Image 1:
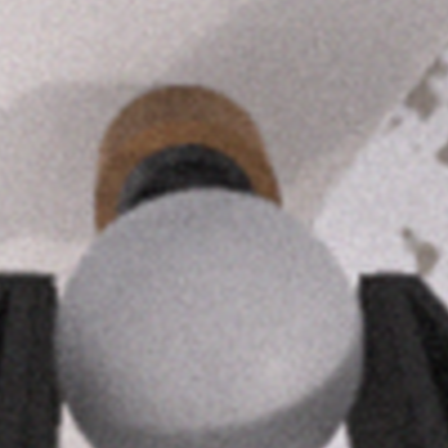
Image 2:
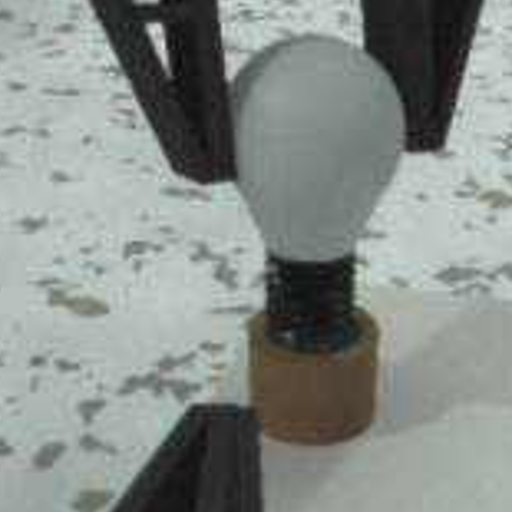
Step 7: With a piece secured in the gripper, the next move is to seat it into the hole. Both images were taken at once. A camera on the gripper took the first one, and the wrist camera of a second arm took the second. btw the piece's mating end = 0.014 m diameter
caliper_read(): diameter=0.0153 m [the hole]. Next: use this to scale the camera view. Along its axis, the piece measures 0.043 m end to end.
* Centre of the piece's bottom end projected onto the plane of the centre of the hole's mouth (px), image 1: (191, 212)
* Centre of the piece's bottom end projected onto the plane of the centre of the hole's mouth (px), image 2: (309, 328)
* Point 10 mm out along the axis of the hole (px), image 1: (191, 245)
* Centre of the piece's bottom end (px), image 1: (192, 216)
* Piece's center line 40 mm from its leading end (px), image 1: (215, 405)
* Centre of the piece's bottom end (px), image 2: (309, 322)
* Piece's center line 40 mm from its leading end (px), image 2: (312, 62)
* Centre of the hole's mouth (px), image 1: (187, 210)
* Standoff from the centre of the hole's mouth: 1.2 mm

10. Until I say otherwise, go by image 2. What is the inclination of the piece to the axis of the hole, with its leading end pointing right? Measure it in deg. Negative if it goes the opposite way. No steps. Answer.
0.0
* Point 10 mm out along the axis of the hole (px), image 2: (313, 271)

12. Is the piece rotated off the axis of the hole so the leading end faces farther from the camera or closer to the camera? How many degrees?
0.0°
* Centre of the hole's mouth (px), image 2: (313, 329)

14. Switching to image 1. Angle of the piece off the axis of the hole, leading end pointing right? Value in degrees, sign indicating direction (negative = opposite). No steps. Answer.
0.0
